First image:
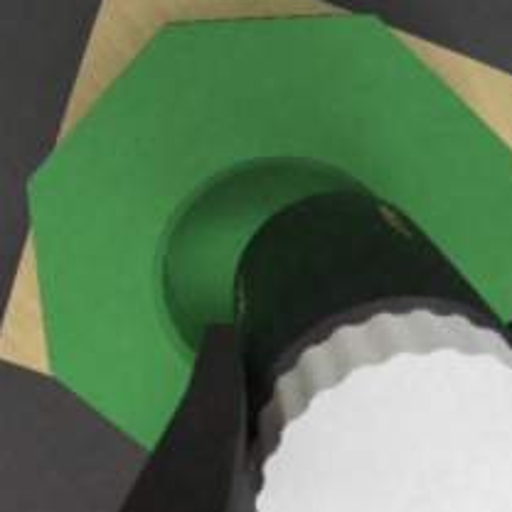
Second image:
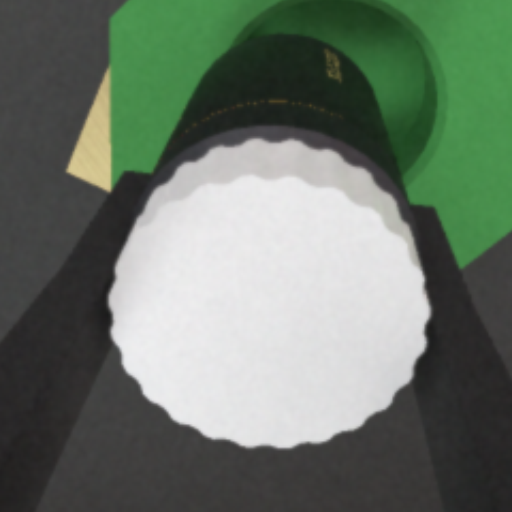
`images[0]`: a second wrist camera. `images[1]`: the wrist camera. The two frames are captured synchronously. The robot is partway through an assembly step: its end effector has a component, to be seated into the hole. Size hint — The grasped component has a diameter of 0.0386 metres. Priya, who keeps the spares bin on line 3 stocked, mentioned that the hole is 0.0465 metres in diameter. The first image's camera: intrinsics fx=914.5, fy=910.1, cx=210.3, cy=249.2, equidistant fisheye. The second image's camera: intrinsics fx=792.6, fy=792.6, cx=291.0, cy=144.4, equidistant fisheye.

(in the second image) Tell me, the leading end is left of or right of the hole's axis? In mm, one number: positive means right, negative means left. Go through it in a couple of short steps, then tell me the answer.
Leading end at [284, 126], hole at [331, 107]
Gap along the axis ≈ 11.4 mm
Pushed straight in, it lands at [285, 110]
Its miss has a component of 45.7 px left
Scale that way ≈ 4.67 px/mm
Offset = 45.7 / 4.67 = 9.8 mm
Answer: -9.8
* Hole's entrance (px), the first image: [279, 282]
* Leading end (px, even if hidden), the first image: [336, 290]
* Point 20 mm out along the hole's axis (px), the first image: [288, 316]
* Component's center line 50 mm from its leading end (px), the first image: [384, 406]
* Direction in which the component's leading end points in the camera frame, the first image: [0.00, -0.27, 0.96]
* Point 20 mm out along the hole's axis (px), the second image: [334, 136]
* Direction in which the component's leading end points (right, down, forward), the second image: [0.02, -0.32, 0.95]
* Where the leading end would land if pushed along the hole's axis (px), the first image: [328, 272]
